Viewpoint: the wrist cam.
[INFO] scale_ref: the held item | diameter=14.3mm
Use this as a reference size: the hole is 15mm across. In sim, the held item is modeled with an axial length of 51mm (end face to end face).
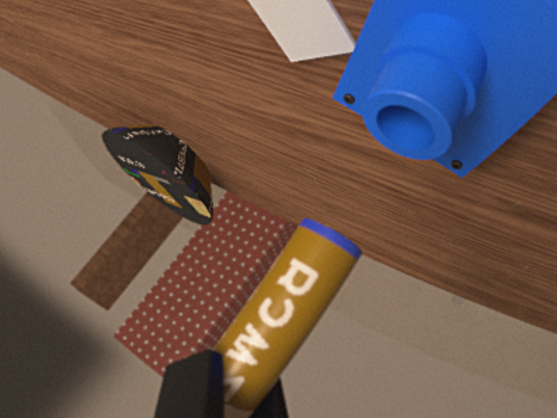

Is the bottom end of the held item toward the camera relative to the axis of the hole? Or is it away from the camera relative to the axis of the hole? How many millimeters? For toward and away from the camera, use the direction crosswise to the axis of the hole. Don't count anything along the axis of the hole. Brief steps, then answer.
Tip at (333, 234), hole at (405, 128)
Gap along the axis ≈ 30.2 mm
Pushed straight in, it lands at (392, 129)
Its miss has a component of 6.7 px away from the camera
Scale that way ≈ 2.53 px/mm
Offset = 6.7 / 2.53 = 2.6 mm
So: away, 2.6 mm
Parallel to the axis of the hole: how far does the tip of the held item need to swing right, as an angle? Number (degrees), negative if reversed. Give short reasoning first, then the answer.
Tip at (333, 234)
30 mm back along its center line: (251, 356)
If it were straight, that would be at (252, 359)
The difference has a component of 3.0 px left
At about 5.09 px/mm, that's 3.0 / 5.09 = 0.6 mm
Its rear end leans asin(0.6 / 30) = 1° that way, so its tip points right
So: -1
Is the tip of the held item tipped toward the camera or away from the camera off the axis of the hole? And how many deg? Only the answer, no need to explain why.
toward, 13°
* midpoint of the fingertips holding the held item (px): (224, 370)
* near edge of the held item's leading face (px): (335, 230)
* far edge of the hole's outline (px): (396, 144)
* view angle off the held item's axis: 82°
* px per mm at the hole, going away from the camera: 2.6
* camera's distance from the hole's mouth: 10.6 cm
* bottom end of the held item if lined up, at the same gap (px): (346, 236)
